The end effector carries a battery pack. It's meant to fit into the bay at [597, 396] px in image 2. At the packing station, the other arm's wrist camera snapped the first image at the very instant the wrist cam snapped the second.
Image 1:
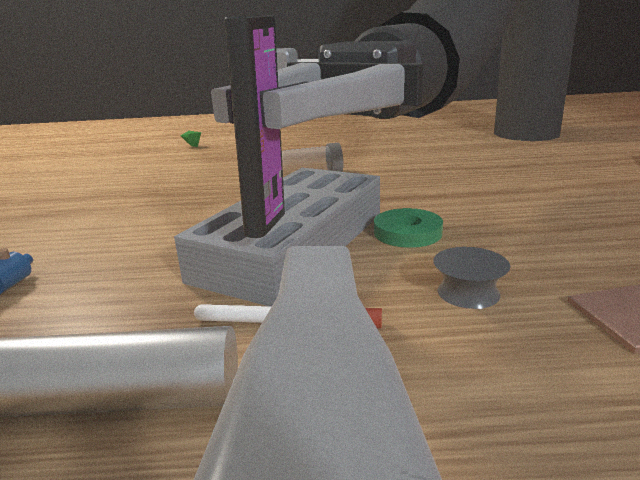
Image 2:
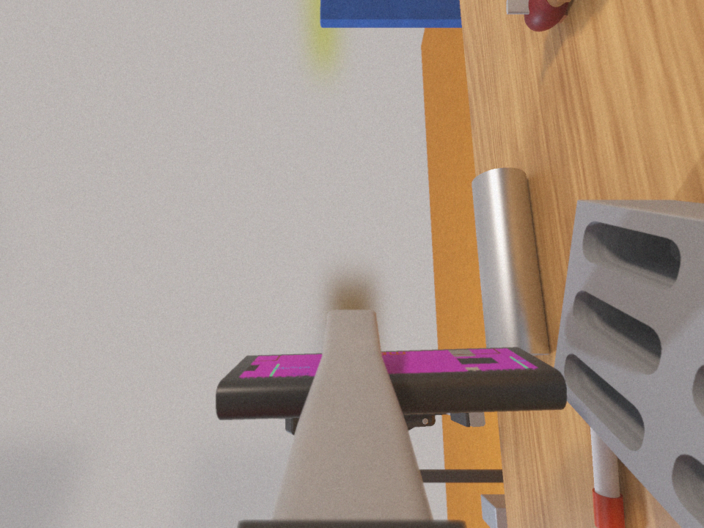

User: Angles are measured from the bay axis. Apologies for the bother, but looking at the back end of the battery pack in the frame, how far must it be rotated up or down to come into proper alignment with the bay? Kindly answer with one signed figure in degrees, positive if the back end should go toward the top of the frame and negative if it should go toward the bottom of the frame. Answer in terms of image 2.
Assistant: +2°

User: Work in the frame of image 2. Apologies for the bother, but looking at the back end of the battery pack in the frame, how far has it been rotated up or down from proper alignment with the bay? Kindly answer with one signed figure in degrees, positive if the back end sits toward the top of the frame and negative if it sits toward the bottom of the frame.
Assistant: -2°

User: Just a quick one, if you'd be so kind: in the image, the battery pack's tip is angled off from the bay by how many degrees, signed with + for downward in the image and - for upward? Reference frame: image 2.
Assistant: -2°

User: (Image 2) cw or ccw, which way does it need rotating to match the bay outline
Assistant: cw

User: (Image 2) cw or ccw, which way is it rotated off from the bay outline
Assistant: ccw

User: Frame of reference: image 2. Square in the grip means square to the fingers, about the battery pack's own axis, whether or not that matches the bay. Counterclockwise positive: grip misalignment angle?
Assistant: +20°

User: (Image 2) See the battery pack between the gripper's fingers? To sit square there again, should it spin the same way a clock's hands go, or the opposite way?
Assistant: It should spin the same way as a clock's hands, by 20°.

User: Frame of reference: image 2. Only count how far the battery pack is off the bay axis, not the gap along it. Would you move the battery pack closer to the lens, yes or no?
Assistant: Yes

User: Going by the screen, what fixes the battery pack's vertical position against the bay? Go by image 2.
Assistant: Bring it lower
